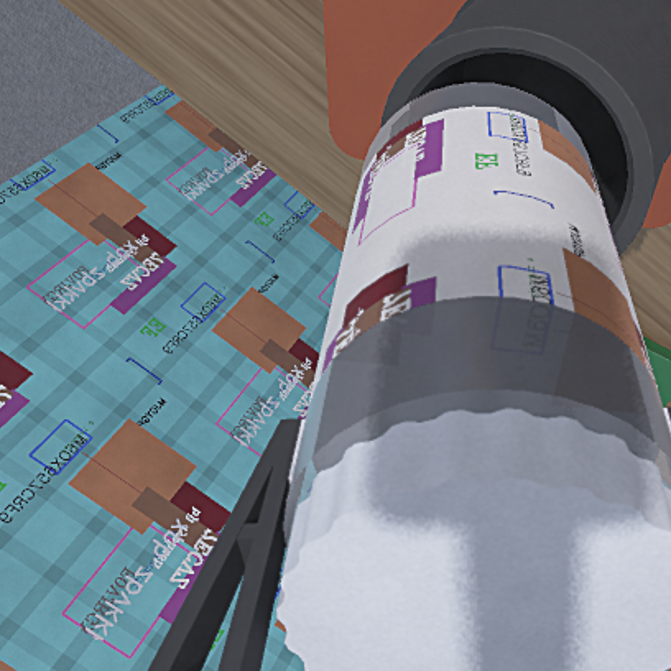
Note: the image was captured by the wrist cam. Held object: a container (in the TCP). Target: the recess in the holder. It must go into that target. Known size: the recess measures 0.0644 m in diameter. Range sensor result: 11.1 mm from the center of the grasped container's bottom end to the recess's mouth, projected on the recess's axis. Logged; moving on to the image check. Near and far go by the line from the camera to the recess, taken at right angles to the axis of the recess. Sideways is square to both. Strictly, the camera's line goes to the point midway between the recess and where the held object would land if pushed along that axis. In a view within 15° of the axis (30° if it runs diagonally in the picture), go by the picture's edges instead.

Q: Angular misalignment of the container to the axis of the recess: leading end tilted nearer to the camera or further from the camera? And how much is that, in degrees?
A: further, 12°
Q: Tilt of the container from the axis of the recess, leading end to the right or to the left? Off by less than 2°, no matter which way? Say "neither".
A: left
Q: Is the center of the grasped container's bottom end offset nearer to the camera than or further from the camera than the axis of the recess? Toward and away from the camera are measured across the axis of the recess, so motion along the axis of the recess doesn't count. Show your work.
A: Leading end at [477, 192], recess at [510, 170]
Gap along the axis ≈ 11.1 mm
Pushed straight in, it lands at [489, 173]
Its miss has a component of 13.8 px further from the camera
Scale that way ≈ 3.07 px/mm
Offset = 13.8 / 3.07 = 4.5 mm
So: further
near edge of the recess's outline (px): [571, 78]
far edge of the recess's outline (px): [459, 246]
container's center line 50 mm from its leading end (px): [480, 298]
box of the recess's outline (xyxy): [403, 55, 626, 268]
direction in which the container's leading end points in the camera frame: [-0.01, -0.59, 0.81]
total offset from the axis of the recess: 6.2 mm
